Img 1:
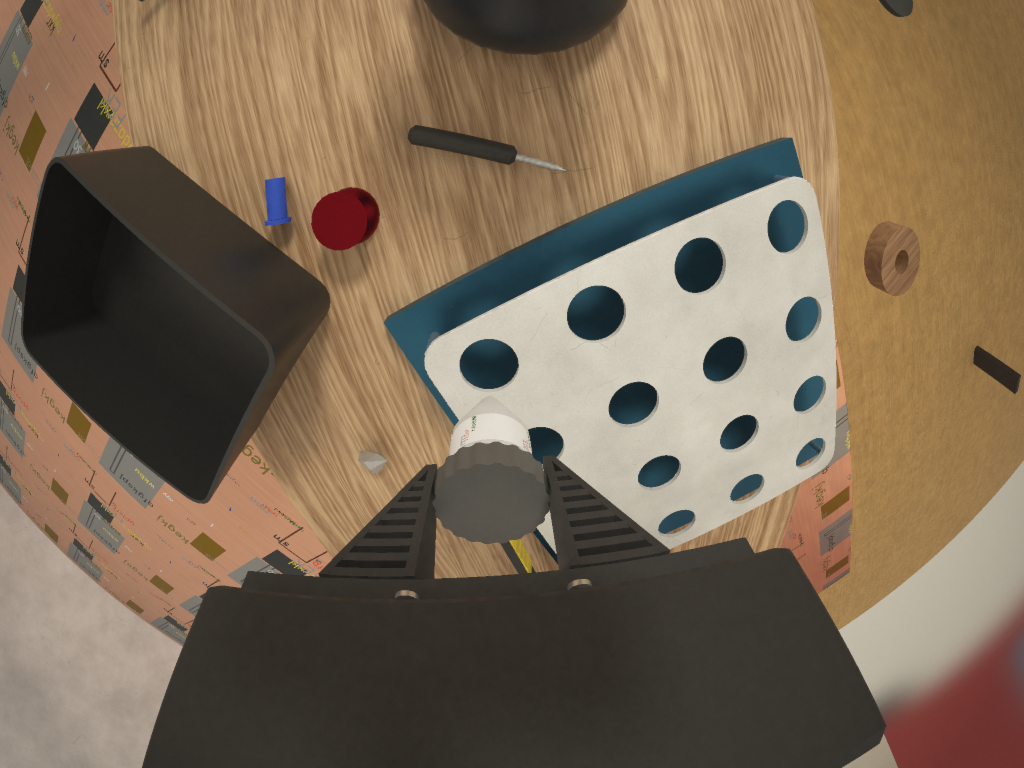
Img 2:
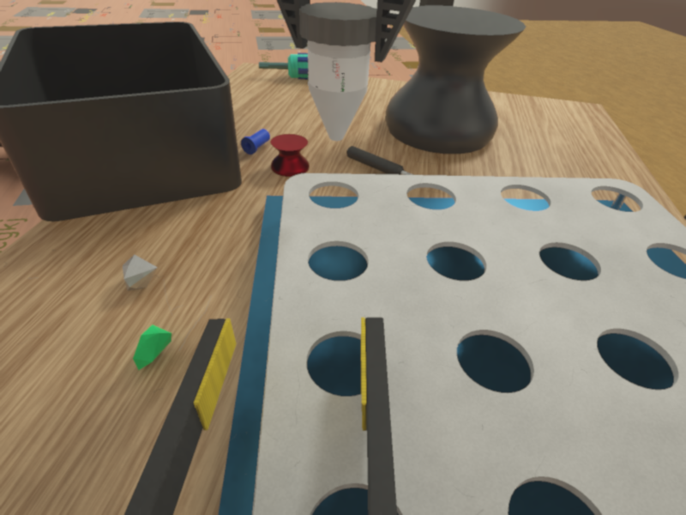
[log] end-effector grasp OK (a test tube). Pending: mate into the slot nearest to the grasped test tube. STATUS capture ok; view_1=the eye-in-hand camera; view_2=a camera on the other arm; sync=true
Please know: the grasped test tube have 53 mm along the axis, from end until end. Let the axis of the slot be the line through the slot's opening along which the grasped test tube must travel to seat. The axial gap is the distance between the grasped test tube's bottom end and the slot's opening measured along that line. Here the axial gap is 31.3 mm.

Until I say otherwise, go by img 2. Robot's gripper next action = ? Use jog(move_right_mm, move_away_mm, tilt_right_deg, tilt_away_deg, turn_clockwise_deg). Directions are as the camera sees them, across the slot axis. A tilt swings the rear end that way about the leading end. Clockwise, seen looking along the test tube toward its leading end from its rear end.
jog(-0.1, -0.2, 1, 0, 0)
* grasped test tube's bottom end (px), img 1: (489,403)
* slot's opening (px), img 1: (488,366)
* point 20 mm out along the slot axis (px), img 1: (489,388)
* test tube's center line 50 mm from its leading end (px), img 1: (491,498)
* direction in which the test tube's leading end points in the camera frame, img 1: [-0.05, -0.49, 0.87]
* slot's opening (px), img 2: (333,194)
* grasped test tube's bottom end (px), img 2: (336,137)
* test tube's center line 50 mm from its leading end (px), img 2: (340,19)
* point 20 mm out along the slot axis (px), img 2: (335,159)
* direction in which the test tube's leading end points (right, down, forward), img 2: [-0.04, 0.75, 0.66]
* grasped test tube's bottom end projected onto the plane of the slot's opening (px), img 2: (333,194)
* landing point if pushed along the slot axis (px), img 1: (488,366)
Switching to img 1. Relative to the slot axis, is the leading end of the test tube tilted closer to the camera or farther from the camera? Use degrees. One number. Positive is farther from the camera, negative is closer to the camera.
0
